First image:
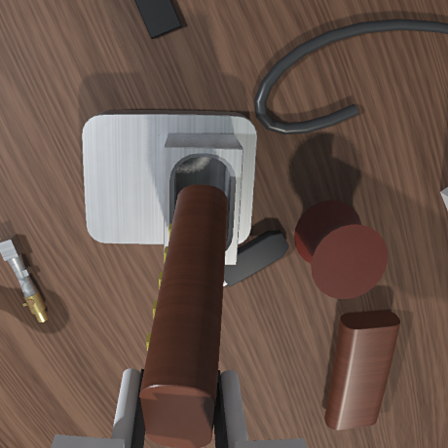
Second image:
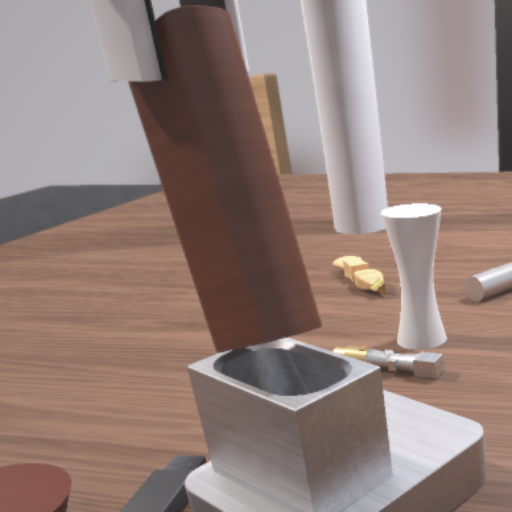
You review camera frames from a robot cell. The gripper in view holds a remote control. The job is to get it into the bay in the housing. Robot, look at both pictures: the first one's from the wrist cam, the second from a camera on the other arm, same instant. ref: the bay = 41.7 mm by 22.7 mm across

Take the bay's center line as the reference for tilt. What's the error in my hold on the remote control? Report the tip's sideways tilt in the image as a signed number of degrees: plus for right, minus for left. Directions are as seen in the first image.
7°
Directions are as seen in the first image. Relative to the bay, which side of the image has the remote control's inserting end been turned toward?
Right
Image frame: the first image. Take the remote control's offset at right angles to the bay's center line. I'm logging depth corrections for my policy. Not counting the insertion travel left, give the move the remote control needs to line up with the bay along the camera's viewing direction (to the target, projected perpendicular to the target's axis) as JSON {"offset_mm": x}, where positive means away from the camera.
{"offset_mm": -4}
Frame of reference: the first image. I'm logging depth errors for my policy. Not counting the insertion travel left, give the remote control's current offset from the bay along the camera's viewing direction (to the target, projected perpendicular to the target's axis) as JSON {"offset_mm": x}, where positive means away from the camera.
{"offset_mm": 4}
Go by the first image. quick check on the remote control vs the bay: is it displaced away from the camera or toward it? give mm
away from the camera, 4 mm
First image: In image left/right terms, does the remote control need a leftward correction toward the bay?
No
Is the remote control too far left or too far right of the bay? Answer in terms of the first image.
left
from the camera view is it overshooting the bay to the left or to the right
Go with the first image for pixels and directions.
to the left
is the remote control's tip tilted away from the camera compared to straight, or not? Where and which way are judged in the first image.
no
